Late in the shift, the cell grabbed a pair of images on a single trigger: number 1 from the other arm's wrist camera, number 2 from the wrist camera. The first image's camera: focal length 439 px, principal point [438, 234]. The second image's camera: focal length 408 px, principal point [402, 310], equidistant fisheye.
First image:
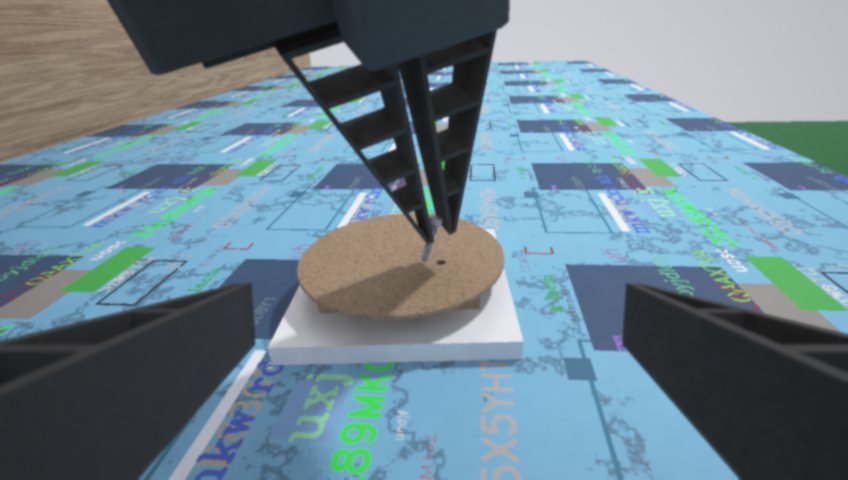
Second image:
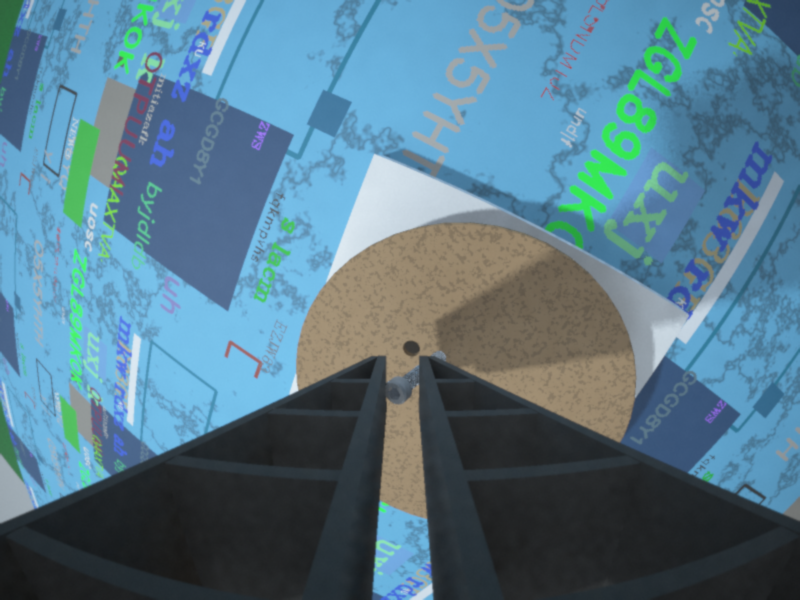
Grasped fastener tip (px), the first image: [424, 260]
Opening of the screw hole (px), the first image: [440, 262]
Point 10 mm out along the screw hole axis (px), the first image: [440, 244]
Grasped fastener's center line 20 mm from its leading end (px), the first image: [435, 223]
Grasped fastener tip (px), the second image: [440, 357]
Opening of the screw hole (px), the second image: [411, 348]
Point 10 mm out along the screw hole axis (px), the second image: [403, 363]
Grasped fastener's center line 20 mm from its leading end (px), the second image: [401, 387]
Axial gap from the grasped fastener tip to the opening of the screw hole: 3.1 mm
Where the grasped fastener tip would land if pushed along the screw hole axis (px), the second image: [441, 352]
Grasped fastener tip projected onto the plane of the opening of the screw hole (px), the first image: [424, 265]
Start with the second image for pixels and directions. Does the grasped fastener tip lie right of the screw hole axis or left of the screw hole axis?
Right
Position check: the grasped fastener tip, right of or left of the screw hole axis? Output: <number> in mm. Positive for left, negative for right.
-8.3
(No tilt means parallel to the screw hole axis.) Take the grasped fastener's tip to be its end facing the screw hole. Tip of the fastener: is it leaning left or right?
Right.
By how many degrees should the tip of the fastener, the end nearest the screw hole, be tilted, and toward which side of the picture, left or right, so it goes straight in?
18° to the left
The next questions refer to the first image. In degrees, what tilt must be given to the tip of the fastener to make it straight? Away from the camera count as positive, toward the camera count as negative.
+7°
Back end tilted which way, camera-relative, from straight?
Away from the camera.
